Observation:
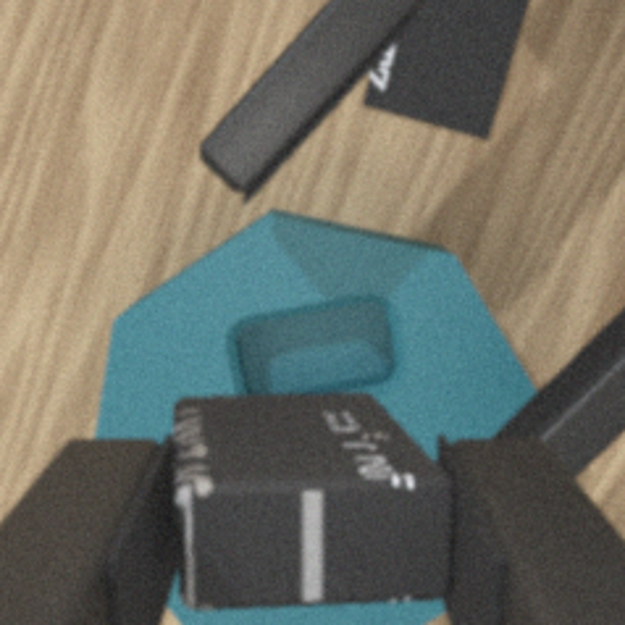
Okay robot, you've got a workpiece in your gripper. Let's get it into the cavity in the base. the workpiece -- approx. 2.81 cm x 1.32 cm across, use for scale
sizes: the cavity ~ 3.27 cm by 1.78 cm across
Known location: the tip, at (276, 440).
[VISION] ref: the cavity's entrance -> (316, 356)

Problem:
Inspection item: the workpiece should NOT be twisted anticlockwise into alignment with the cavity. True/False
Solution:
False
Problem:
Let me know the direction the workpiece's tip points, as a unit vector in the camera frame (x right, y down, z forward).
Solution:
[-0.12, -0.28, 0.95]
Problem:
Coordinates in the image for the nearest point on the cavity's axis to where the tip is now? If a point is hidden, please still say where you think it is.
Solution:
(321, 460)
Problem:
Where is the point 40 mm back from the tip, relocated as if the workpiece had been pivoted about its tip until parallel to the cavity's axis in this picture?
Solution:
(266, 532)
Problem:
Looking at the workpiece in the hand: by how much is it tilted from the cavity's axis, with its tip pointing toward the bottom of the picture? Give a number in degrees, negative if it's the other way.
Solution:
1
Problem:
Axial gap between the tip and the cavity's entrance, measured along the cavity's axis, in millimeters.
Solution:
Unclear when looking along the axis: about 71 to 96 mm. A look from the side would settle it.
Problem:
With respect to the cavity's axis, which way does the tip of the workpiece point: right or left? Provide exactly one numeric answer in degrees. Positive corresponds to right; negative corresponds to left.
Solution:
-7
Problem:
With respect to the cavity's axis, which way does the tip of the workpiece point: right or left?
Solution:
left
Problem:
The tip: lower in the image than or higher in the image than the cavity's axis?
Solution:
higher
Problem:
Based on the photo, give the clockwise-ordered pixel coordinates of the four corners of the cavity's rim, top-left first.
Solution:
(231, 328), (386, 299), (399, 383), (248, 411)
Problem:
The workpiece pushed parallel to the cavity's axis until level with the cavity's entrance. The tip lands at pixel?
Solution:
(286, 342)
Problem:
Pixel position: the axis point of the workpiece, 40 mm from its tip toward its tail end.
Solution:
(310, 524)
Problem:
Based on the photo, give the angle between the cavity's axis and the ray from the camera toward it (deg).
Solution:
10°
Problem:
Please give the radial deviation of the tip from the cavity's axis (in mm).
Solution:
7.0 mm
